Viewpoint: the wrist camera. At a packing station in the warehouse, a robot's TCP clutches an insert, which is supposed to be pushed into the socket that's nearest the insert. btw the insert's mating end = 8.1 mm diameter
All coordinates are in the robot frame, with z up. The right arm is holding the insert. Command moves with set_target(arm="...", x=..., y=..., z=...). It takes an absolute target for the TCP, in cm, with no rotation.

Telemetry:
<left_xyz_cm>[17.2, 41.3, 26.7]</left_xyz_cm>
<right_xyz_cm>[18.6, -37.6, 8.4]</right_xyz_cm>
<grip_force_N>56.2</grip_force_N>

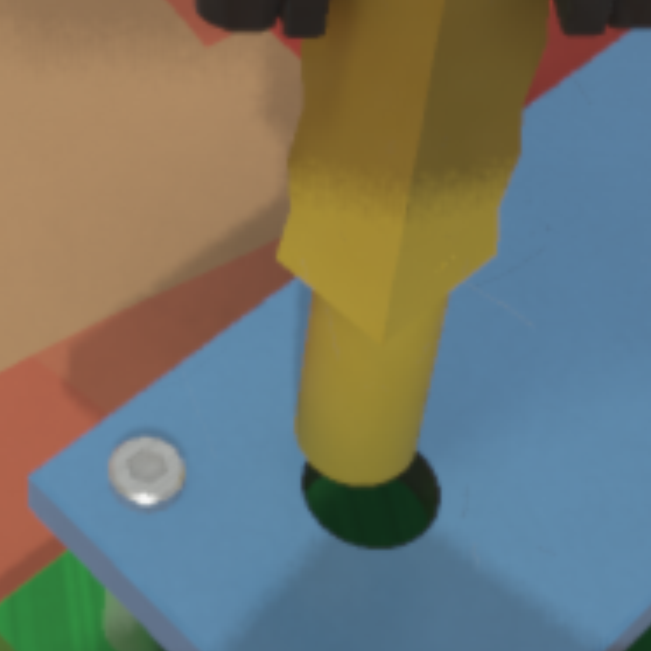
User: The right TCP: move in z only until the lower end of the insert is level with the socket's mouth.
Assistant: set_target(arm="right", x=18.6, y=-37.6, z=8.4)
